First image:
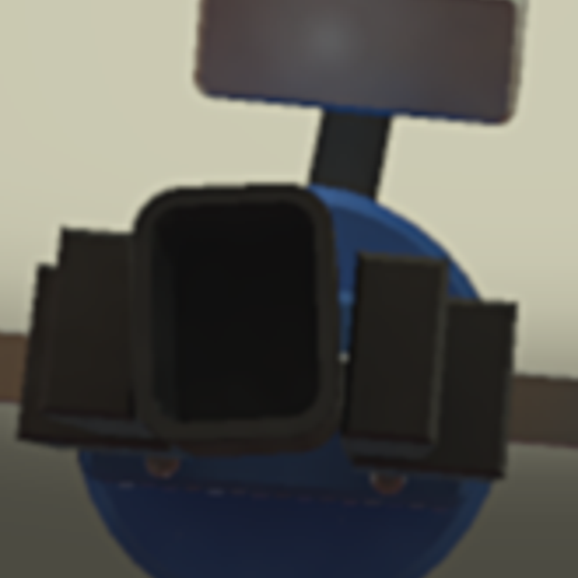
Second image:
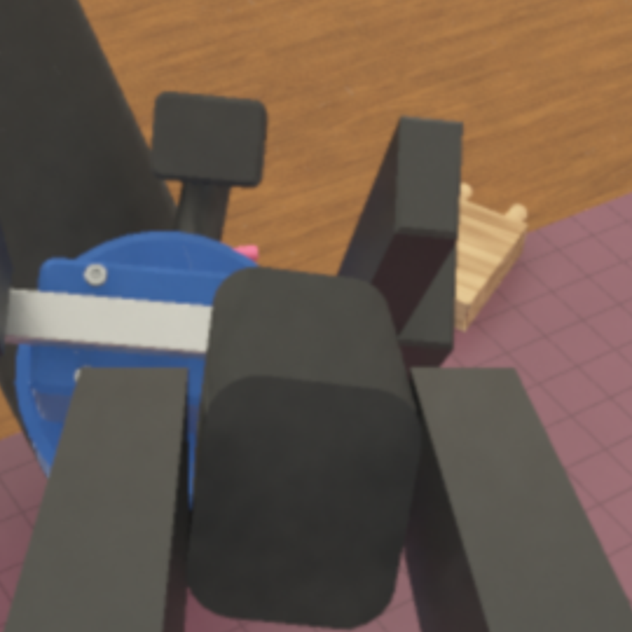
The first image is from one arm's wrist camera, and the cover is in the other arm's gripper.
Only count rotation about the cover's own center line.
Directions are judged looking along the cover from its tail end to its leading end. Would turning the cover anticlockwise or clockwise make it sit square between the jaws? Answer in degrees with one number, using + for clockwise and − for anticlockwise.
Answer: -7

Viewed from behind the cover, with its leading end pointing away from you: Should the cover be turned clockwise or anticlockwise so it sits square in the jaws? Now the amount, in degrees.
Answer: anticlockwise, 7 degrees
